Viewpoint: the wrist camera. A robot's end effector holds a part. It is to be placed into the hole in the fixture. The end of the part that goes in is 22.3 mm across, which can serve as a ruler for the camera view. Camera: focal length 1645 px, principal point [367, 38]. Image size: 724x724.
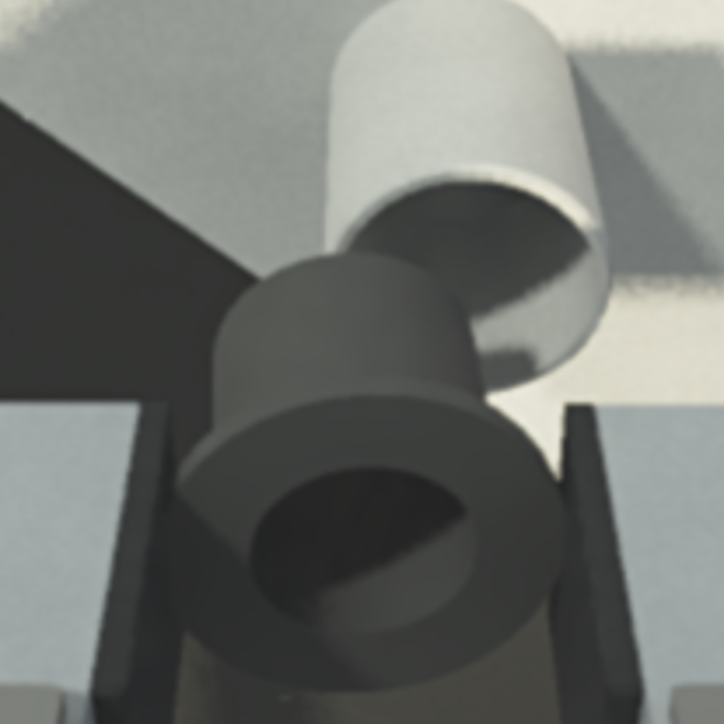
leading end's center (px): [345, 359]
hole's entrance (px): [467, 288]
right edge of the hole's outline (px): [598, 284]
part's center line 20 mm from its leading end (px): [362, 535]
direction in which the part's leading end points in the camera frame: [-0.07, -0.48, 0.87]
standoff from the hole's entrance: 5.1 mm
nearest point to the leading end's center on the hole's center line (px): [471, 325]
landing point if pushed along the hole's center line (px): [346, 320]
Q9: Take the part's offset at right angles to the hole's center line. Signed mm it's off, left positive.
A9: 10.7 mm
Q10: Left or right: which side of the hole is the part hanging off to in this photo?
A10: left
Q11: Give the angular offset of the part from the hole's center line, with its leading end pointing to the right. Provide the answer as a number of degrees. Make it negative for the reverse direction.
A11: -4
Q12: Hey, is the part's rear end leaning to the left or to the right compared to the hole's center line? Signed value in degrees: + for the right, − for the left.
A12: 4
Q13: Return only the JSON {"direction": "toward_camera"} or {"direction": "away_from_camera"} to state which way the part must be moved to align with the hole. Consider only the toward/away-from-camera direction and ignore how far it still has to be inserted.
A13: {"direction": "toward_camera"}
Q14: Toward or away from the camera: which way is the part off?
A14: Away from the camera
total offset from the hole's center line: 11.1 mm
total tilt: 4 degrees
